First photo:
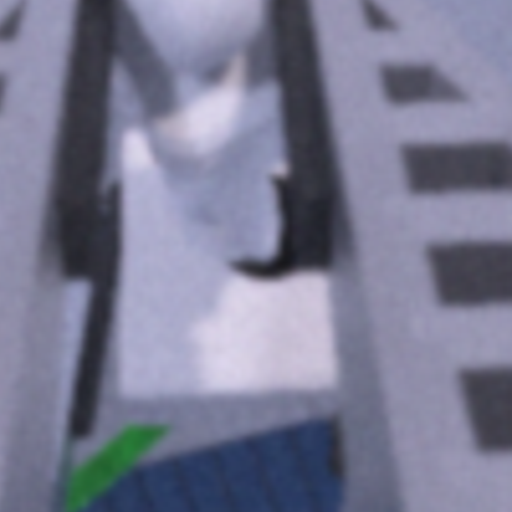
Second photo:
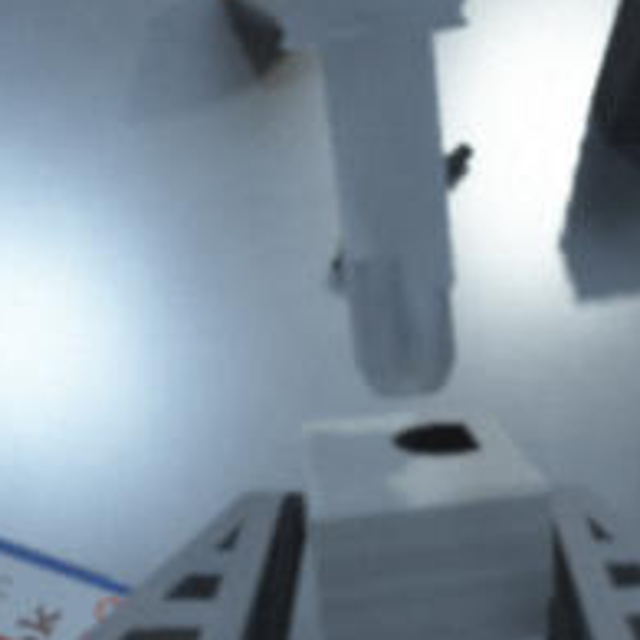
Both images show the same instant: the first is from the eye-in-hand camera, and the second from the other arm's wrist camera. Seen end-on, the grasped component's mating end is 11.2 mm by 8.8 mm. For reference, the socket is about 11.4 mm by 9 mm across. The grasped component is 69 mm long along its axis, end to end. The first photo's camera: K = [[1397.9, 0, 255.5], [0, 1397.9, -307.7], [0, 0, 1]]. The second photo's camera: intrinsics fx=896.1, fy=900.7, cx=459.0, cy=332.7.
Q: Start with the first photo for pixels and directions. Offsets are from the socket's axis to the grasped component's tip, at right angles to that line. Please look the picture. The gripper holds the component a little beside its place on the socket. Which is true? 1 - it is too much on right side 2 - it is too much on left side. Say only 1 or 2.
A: 2
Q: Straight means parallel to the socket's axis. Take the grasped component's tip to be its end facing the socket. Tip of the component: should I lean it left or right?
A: Left.
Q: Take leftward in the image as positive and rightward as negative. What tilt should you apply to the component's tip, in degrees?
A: 3°
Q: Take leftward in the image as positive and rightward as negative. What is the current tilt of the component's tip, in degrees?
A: -3°
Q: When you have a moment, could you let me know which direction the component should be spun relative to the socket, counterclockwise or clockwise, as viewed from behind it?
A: Clockwise
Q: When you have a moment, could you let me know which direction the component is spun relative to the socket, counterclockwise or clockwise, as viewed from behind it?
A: Counterclockwise
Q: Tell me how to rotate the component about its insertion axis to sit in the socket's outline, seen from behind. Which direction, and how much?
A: Clockwise, 27 degrees
